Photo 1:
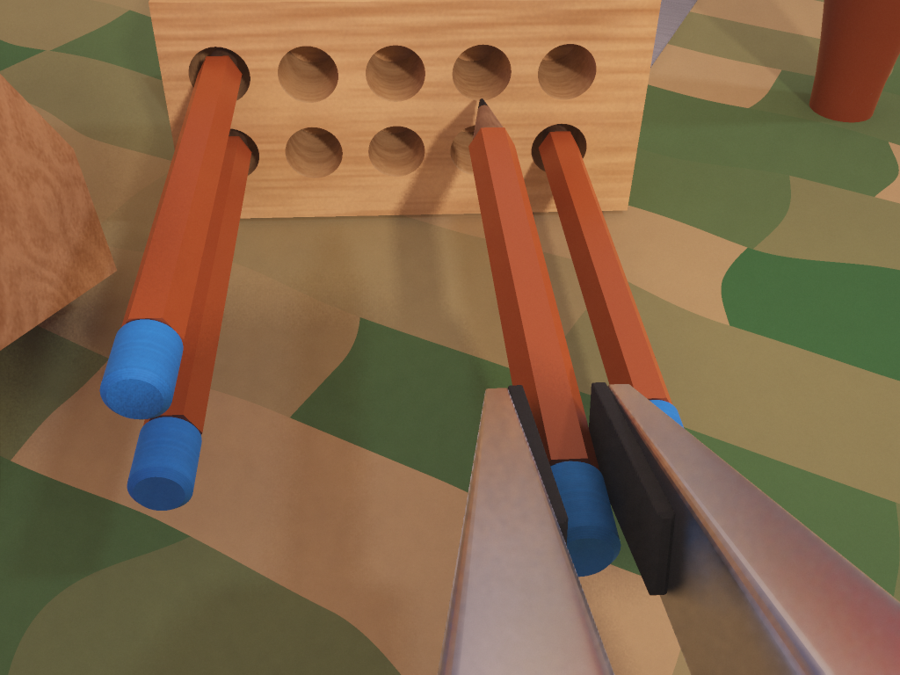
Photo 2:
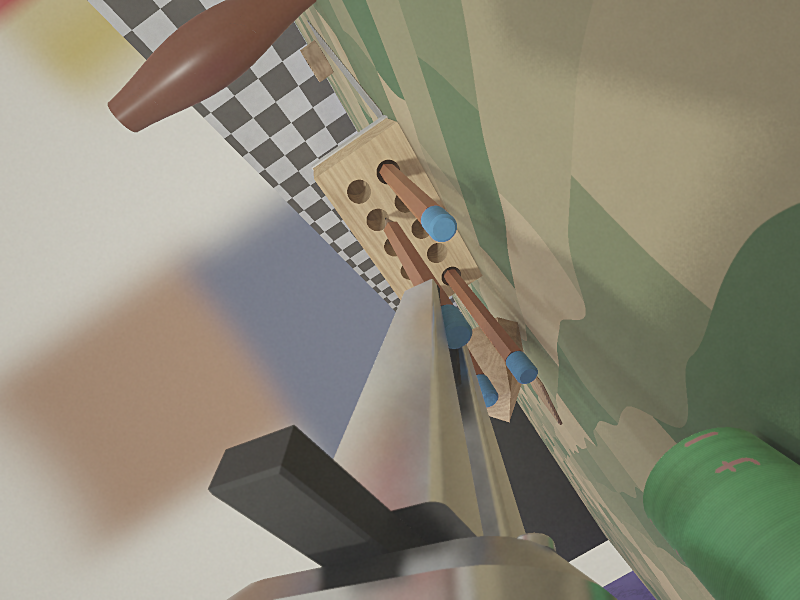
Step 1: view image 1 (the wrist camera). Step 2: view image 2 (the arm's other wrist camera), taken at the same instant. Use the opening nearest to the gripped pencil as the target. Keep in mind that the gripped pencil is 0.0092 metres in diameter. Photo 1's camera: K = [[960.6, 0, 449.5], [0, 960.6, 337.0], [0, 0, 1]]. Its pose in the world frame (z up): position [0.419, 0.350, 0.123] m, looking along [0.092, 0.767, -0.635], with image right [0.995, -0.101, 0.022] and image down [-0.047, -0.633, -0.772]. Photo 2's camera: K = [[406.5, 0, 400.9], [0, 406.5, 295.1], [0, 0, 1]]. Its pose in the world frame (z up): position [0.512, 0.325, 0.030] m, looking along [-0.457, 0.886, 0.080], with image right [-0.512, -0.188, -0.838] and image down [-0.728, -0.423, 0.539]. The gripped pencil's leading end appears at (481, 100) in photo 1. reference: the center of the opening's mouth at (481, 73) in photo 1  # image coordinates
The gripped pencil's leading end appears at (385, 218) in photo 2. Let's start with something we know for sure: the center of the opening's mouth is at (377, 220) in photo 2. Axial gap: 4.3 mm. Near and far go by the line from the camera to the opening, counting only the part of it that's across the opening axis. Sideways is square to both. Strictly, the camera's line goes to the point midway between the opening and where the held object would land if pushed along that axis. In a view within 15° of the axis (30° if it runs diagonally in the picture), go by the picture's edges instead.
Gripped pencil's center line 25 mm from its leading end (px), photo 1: (494, 158)
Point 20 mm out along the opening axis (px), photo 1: (491, 115)
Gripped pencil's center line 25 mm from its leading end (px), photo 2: (394, 232)
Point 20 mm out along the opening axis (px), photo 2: (383, 231)
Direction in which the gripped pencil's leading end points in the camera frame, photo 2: [-0.20, -0.44, 0.87]
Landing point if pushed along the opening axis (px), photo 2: (384, 216)
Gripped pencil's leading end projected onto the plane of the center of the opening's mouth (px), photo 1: (479, 91)

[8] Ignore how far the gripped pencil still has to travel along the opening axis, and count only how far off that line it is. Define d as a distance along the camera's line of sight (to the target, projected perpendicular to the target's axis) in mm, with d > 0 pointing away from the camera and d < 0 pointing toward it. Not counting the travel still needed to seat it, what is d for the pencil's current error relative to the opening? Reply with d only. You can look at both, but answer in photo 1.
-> 4.0

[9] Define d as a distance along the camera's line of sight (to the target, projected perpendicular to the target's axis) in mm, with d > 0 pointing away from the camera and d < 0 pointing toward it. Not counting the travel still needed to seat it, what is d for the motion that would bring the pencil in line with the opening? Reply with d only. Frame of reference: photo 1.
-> -4.0

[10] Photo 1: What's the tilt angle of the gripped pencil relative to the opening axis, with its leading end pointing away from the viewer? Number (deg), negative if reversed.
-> 0
